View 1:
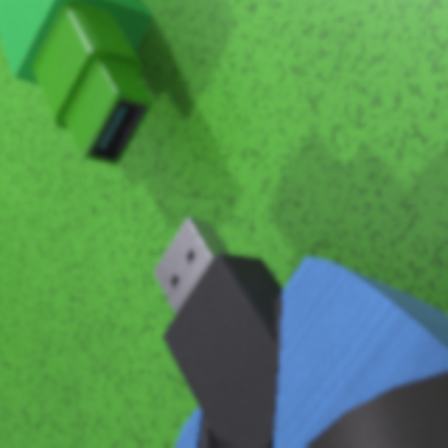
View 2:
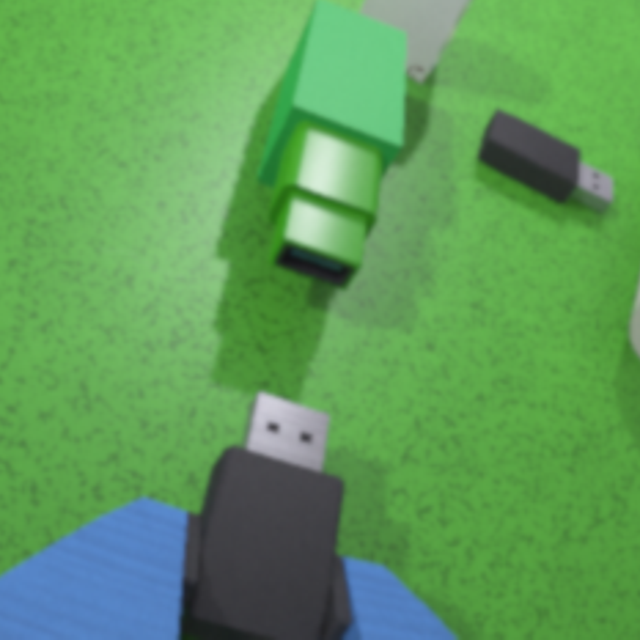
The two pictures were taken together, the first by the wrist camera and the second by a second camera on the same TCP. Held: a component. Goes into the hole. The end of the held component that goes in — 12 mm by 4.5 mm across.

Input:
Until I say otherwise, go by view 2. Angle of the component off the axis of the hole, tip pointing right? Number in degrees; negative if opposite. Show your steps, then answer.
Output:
Tip at (289, 409)
30 mm back along its center line: (257, 579)
If it were straight, that would be at (257, 579)
The difference has a component of 0.0 px right
At about 7.49 px/mm, that's 0.0 / 7.49 = 0.0 mm
Its tail end leans asin(0.0 / 30) = 0° that way
Answer: 0
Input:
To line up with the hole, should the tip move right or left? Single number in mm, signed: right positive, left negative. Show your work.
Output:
Tip at (289, 409), hole at (314, 265)
Gap along the axis ≈ 32.7 mm
Pushed straight in, it lands at (314, 265)
Its miss has a component of 0.2 px right
Scale that way ≈ 5.48 px/mm
Offset = 0.2 / 5.48 = 0.0 mm
Answer: 0.0
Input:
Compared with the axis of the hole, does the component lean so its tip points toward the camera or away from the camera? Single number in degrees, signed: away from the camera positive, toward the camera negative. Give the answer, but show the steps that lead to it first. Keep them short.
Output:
If it were straight, the component would be seen about 55° from end-on
It's seen about 55° from end-on
Its tail end leans 55 - 55 = 0°
Answer: 0
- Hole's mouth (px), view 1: (117, 131)
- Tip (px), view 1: (181, 246)
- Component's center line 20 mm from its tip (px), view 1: (233, 334)
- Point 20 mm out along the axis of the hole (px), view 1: (153, 197)
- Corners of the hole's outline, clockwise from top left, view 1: (121, 101), (144, 108), (114, 160), (91, 154)
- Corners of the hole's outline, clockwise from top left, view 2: (287, 245), (351, 268), (340, 285), (278, 262)
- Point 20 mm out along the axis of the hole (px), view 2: (300, 349)
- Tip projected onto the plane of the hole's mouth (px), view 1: (117, 131)
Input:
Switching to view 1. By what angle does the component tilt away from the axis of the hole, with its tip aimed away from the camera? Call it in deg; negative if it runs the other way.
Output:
0
